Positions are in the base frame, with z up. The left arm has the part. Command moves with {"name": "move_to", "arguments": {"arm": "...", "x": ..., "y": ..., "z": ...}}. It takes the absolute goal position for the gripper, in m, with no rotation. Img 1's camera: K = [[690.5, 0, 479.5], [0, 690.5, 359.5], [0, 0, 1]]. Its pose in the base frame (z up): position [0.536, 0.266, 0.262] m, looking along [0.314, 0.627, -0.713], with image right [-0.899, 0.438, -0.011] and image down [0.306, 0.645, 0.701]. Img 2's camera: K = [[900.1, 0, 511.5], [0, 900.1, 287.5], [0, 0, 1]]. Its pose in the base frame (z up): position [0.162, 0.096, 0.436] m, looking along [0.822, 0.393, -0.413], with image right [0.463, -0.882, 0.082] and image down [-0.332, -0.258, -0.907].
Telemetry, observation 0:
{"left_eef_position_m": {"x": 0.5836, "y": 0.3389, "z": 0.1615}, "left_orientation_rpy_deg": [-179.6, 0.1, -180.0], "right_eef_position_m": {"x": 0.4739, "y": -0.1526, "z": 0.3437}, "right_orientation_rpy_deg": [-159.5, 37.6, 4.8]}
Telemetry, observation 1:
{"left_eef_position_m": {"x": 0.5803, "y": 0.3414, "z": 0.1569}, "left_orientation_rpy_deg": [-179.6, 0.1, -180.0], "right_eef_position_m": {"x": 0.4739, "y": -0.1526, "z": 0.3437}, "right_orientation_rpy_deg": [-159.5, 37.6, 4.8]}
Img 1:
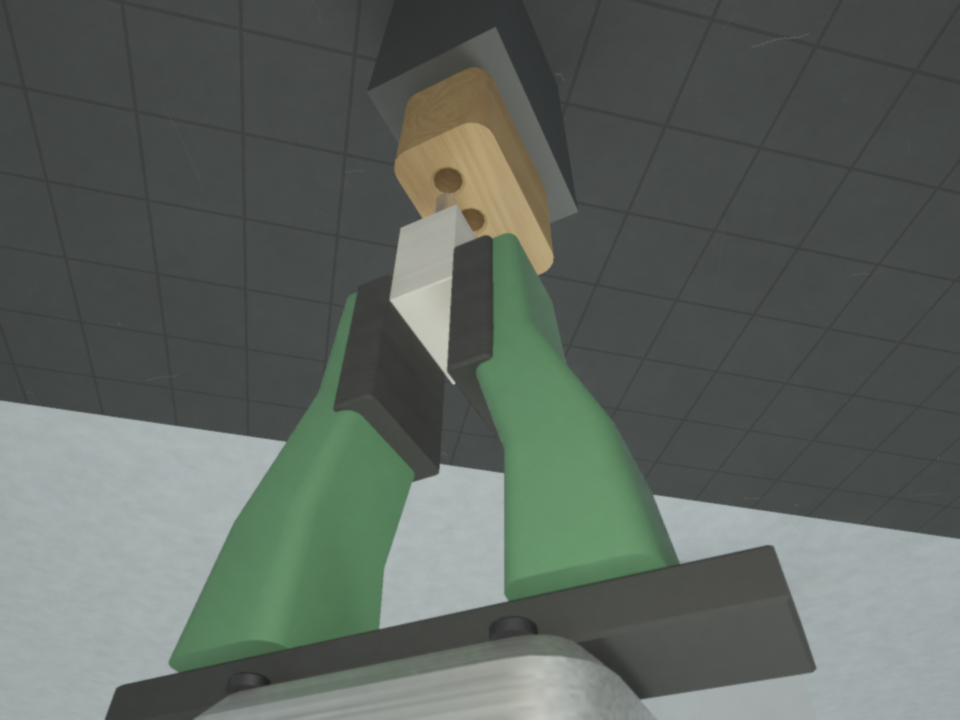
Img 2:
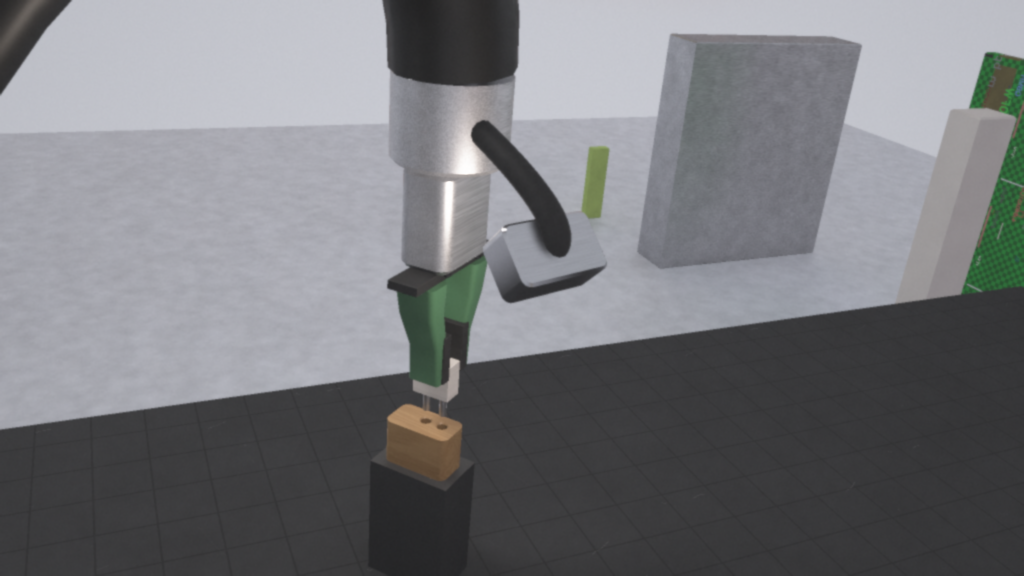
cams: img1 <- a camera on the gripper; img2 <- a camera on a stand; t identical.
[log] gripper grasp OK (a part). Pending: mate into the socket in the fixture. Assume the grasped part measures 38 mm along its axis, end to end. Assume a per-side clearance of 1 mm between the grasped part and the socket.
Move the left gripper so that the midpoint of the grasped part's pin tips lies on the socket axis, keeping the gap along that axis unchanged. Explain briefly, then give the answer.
Now at {"x": 0.5803, "y": 0.3414, "z": 0.1569}
Move by {"x": -0.0001, "y": -0.0001, "z": 0.0000}
x: 0.5803 - 0.0001 = 0.5802
y: 0.3414 - 0.0001 = 0.3413
z: 0.1569 + 0.0000 = 0.1569
Answer: {"name": "move_to", "arguments": {"arm": "left", "x": 0.5802, "y": 0.3413, "z": 0.1569}}
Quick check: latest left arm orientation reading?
[-179.6, 0.1, -180.0]
